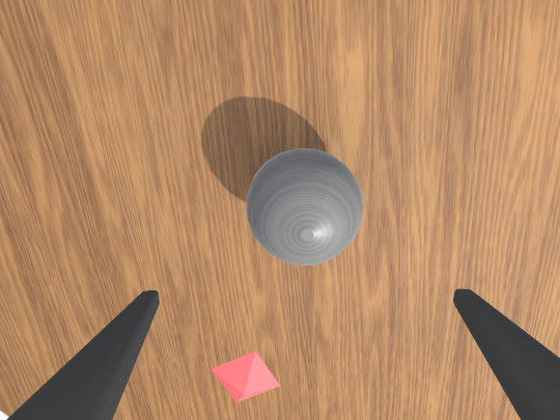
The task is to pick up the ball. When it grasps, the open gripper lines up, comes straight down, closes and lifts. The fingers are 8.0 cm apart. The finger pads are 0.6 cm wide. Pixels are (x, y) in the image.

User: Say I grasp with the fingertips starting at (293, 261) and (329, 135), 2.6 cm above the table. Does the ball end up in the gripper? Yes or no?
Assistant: Yes
